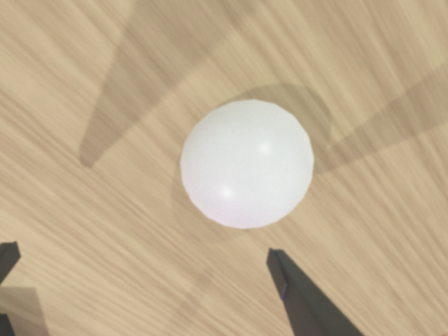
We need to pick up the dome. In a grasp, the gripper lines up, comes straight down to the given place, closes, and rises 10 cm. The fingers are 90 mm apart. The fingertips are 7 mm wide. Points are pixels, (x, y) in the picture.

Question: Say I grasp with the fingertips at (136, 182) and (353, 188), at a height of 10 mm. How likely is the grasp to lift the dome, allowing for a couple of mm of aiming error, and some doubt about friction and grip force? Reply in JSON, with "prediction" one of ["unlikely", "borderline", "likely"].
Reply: {"prediction": "borderline"}
